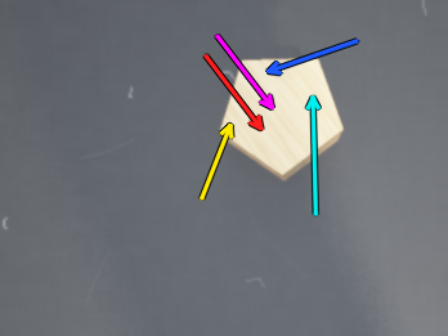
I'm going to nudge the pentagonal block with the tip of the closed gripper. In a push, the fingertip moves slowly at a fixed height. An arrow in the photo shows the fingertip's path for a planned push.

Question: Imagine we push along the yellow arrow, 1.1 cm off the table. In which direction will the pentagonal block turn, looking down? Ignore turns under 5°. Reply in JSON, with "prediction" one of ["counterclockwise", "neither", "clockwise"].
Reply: {"prediction": "clockwise"}
